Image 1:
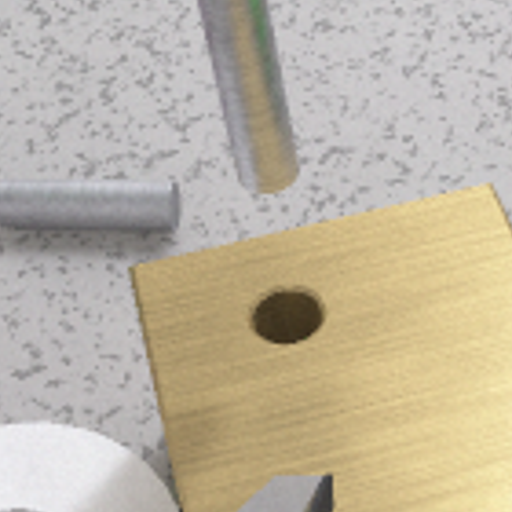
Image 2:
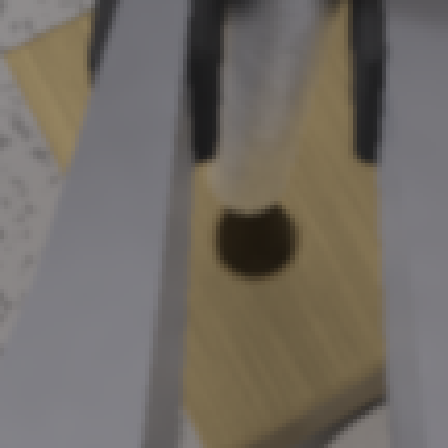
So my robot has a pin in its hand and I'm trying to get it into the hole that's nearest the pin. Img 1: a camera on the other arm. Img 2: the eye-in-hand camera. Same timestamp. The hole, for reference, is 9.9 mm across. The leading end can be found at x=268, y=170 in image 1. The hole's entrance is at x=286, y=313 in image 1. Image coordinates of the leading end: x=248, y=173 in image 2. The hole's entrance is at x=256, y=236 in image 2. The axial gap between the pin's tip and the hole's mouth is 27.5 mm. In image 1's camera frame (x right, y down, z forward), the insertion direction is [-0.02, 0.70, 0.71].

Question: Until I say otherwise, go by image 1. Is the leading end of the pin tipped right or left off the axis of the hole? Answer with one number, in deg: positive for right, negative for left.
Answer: 3
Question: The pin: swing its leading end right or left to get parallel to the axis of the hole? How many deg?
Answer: Left, 3°
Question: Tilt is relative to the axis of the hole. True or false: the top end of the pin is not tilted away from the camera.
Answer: True
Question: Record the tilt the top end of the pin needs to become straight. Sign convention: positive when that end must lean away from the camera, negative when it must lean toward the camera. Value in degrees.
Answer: 3°
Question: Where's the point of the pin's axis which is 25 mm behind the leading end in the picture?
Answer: x=237, y=23
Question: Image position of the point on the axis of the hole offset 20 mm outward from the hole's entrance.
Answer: x=271, y=214
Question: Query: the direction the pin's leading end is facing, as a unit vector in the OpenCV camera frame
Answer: [0.02, 0.66, 0.75]
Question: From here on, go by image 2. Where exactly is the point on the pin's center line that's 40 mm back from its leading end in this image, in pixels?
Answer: x=273, y=44
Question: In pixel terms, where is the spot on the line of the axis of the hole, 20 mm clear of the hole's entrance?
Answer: x=254, y=193
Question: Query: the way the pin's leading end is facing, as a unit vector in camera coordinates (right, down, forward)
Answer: [-0.08, 0.32, 0.94]
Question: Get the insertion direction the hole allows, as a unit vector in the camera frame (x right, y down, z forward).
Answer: [-0.02, 0.34, 0.94]
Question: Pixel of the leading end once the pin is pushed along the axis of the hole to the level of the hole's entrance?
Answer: x=251, y=234
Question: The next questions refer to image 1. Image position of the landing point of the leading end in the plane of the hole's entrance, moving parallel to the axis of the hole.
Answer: x=289, y=311
